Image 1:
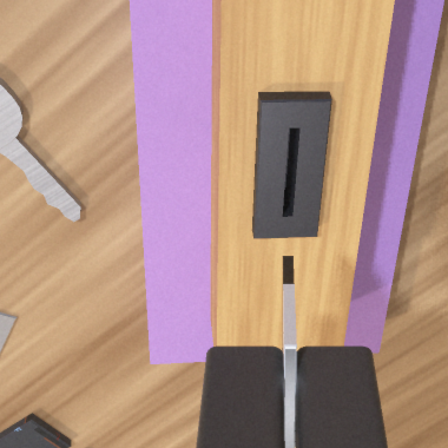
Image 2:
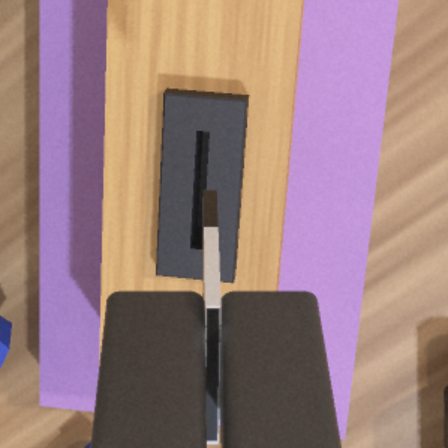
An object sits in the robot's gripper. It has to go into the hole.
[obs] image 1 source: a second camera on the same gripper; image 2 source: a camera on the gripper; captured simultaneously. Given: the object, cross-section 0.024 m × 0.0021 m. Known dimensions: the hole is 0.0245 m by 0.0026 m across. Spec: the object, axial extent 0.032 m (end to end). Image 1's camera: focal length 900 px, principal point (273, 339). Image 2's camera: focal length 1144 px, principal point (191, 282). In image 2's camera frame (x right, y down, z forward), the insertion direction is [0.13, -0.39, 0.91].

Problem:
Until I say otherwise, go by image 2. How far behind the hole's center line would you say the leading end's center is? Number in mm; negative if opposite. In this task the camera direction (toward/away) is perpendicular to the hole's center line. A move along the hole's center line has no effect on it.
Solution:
-6

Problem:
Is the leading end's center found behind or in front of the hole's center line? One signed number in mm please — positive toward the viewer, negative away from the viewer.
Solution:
6

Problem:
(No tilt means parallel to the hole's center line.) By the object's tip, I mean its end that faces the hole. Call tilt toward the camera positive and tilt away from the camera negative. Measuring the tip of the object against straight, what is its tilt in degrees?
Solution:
+8°

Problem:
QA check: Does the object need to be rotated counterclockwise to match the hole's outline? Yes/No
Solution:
No

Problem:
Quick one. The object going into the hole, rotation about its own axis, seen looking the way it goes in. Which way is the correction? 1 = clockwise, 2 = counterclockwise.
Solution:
1

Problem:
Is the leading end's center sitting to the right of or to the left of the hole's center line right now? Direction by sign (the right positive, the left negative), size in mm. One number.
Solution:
5
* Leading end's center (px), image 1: (287, 307)
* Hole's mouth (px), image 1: (290, 173)
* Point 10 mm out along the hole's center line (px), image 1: (297, 198)
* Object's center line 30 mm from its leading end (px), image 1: (289, 396)
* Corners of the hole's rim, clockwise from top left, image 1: (288, 127), (300, 127), (292, 216), (282, 216)
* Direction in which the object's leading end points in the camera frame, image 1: [0.00, -0.55, 0.84]
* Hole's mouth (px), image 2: (199, 191)
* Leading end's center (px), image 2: (209, 255)
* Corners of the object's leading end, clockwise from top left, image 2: (203, 189), (216, 189), (215, 316), (202, 316)
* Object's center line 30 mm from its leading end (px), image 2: (212, 369)
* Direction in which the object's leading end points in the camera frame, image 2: [0.00, -0.55, 0.84]
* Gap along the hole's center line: 43 mm
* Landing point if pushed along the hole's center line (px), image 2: (233, 175)
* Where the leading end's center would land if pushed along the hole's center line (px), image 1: (262, 188)
